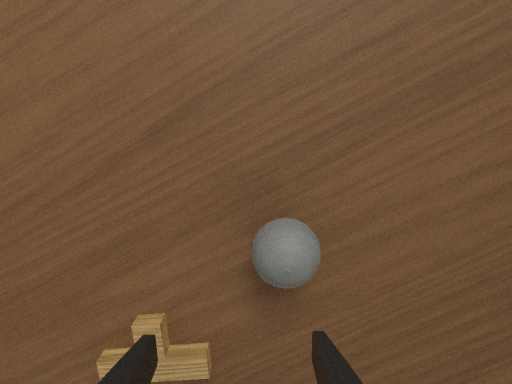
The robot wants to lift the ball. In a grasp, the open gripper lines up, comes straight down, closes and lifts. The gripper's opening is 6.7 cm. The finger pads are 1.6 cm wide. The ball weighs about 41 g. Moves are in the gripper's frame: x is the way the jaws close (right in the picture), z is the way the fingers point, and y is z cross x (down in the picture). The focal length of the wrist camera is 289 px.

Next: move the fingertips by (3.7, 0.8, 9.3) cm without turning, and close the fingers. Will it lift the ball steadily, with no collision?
Yes

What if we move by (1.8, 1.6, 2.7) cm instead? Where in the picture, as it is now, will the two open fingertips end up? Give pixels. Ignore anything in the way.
(209, 335) and (334, 332)

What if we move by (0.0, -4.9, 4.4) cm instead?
(175, 209) and (298, 207)

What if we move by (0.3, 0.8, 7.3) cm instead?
(197, 278) and (295, 276)

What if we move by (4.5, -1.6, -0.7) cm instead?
(261, 323) and (429, 319)

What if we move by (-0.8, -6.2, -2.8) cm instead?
(76, 236) and (308, 232)

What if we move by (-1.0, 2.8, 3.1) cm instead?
(161, 349) and (282, 347)
